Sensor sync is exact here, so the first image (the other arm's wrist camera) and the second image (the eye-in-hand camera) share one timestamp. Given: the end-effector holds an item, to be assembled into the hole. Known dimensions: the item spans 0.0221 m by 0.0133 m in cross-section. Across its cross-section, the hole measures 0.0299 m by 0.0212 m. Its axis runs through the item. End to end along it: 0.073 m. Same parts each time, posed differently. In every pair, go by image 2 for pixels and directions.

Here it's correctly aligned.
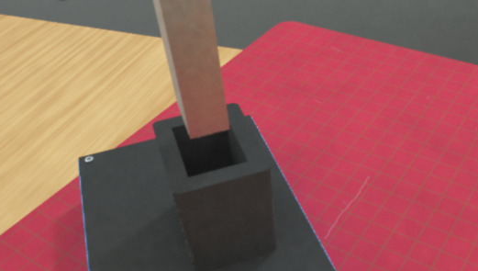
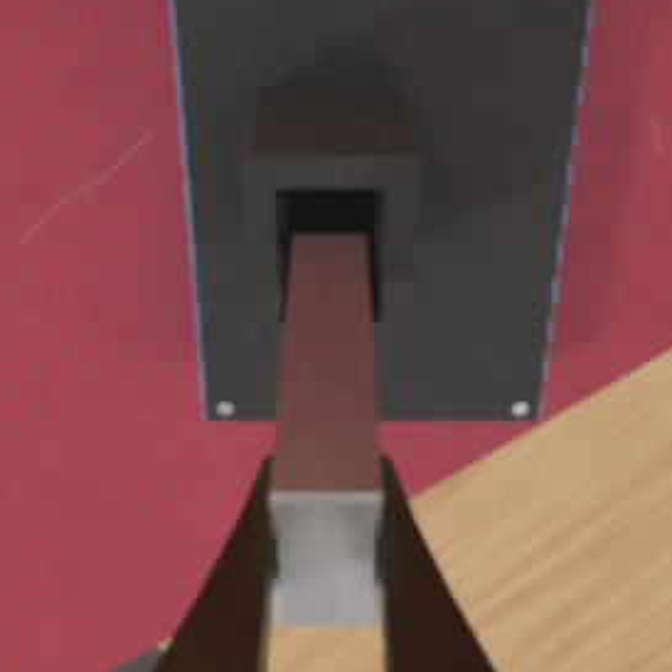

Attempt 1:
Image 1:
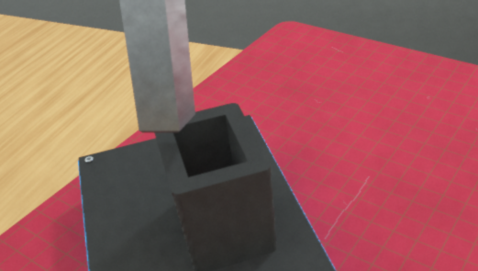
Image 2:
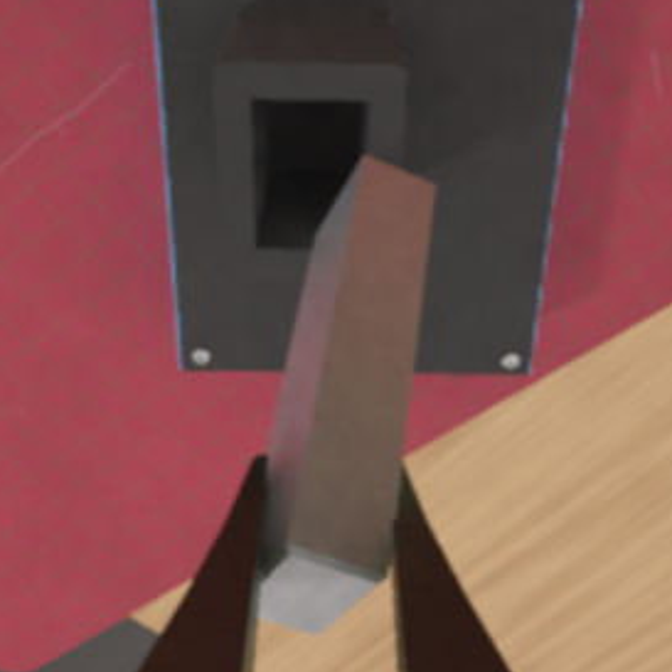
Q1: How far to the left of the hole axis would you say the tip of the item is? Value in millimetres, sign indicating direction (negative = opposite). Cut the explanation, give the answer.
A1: -12
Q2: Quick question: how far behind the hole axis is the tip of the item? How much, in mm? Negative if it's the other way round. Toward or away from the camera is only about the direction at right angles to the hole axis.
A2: 1
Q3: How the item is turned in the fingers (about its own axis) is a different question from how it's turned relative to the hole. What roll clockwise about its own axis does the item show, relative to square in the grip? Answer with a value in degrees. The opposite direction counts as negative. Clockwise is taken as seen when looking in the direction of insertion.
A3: 23
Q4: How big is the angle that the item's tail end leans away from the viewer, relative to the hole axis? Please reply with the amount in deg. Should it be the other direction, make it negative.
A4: 20
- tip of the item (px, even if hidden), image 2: (374, 208)
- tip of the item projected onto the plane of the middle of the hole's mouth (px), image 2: (371, 183)
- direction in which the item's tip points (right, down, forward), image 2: [0.15, -0.74, 0.66]

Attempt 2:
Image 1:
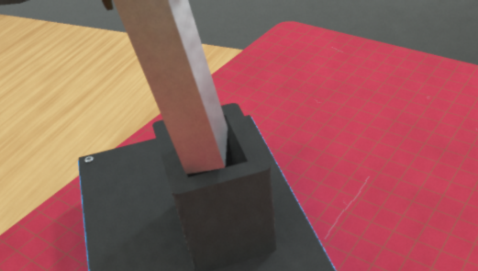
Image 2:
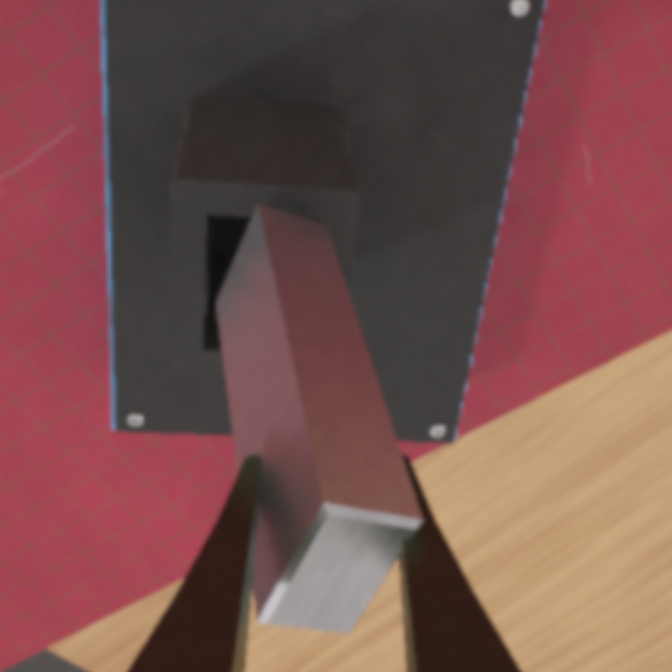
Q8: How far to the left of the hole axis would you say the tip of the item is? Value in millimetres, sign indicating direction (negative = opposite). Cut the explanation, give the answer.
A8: -2
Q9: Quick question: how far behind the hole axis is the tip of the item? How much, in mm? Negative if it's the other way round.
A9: -7
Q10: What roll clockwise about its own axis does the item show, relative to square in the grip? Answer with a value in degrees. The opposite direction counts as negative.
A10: 23
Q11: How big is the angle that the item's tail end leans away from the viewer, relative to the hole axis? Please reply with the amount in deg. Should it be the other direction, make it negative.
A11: 4
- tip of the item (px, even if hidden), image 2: (269, 261)
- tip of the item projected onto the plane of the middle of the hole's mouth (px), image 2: (269, 256)
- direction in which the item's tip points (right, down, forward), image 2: [-0.17, -0.56, 0.81]

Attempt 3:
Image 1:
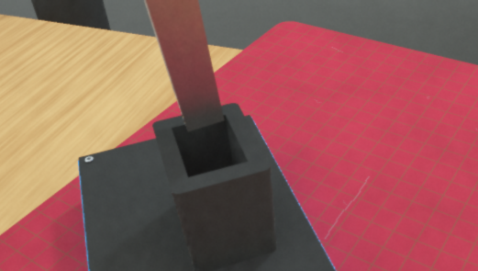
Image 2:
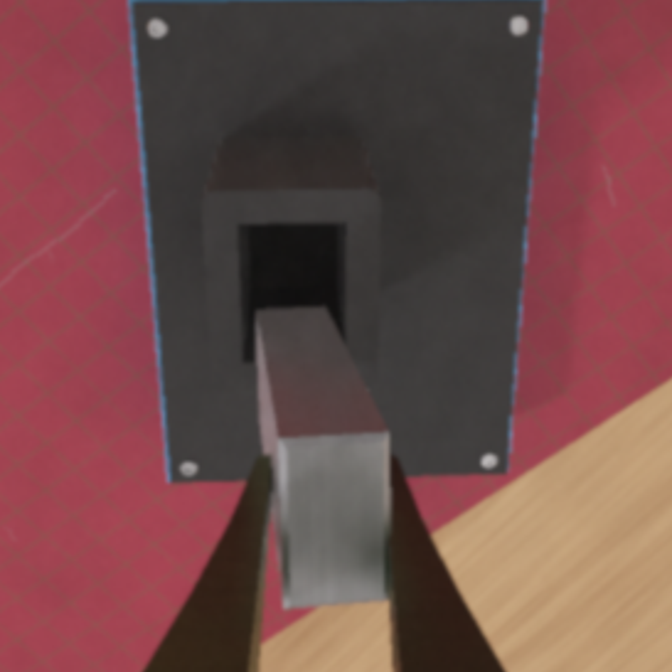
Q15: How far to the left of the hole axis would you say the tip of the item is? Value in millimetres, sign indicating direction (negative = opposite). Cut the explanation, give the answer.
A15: 0
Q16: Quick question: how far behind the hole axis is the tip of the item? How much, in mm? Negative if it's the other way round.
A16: 11
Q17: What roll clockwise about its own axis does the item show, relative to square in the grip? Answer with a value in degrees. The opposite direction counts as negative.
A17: -1
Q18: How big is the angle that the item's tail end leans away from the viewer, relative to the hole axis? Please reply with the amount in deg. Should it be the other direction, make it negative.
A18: -11
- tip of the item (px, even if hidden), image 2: (291, 362)
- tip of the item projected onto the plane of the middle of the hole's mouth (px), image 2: (291, 342)
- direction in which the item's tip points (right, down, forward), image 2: [-0.12, -0.20, 0.97]

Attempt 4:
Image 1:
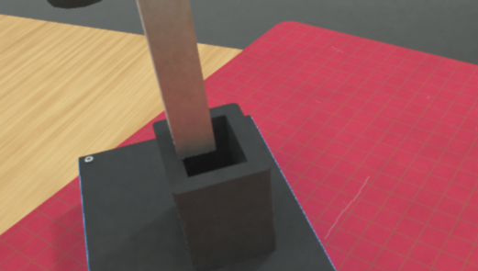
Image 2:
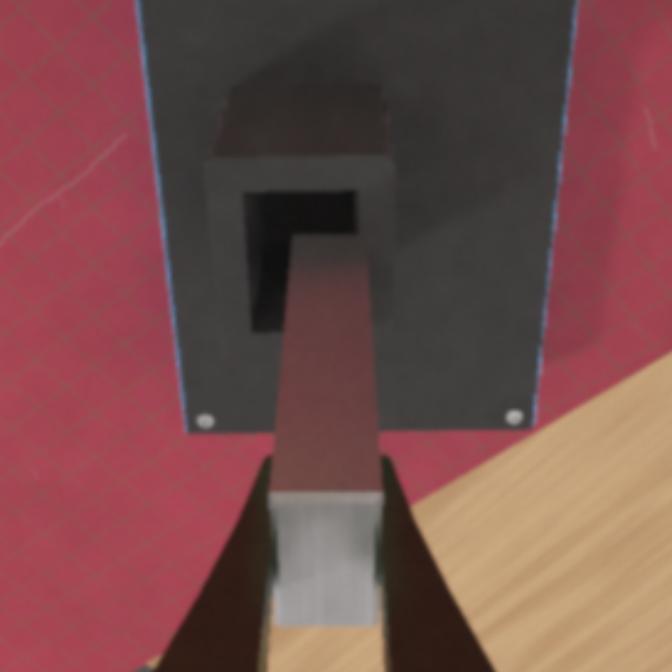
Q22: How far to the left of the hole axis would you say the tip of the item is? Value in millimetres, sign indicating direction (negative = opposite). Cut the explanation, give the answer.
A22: -5
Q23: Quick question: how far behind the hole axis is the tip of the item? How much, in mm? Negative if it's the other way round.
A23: 4
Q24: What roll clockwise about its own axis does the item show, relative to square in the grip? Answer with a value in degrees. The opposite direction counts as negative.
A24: 0
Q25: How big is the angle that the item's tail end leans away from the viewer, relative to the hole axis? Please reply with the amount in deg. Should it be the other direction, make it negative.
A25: 0
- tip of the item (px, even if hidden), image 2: (329, 286)
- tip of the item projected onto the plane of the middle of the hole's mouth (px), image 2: (329, 282)
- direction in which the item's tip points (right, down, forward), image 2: [0.00, -0.48, 0.88]

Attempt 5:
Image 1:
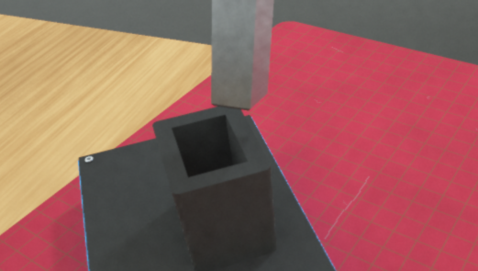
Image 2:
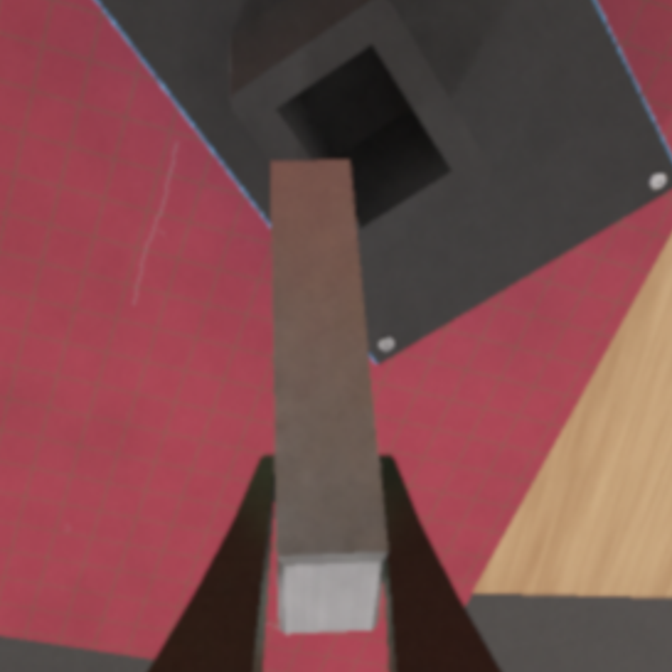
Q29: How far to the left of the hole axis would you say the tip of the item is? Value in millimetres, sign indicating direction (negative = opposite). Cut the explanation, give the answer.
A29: 13
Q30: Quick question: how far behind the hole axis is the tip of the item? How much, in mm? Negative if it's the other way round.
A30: 3
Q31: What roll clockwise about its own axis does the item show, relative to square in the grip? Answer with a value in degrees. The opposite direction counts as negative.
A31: 2
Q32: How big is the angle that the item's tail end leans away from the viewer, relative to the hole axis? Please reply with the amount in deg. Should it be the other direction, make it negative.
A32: 19
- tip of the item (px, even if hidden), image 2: (309, 205)
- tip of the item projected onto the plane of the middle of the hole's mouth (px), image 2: (302, 172)
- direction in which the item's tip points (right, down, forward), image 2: [-0.06, -0.75, 0.66]
